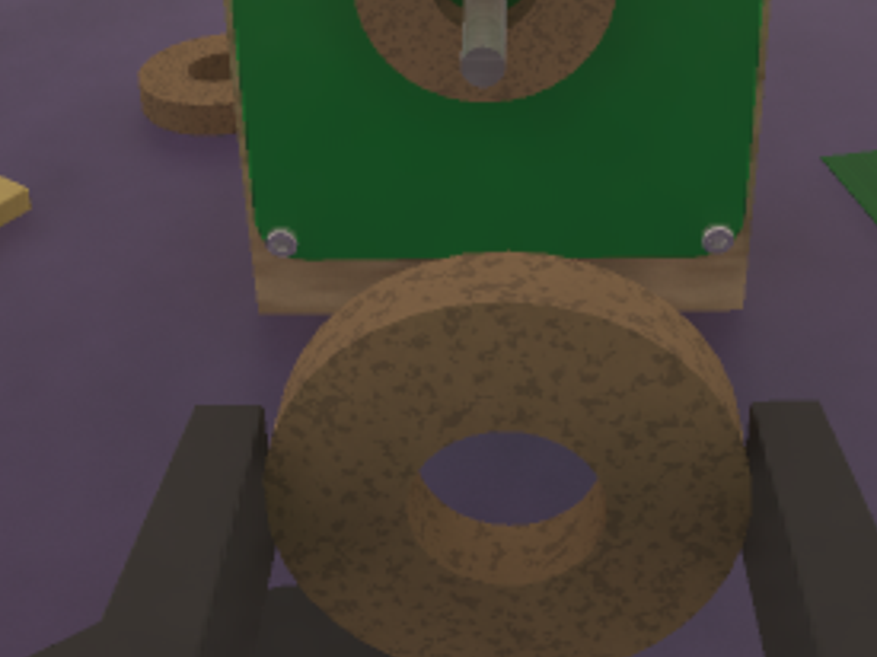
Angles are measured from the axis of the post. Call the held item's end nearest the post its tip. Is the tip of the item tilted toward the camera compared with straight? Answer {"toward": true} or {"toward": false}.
{"toward": false}
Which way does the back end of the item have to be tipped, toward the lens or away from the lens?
Away from the lens
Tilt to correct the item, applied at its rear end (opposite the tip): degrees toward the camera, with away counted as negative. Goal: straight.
-4°
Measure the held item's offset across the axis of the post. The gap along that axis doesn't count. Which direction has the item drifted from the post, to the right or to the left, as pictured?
It has drifted to the right.
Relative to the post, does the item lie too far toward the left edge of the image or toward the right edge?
It lies too far toward the right edge.
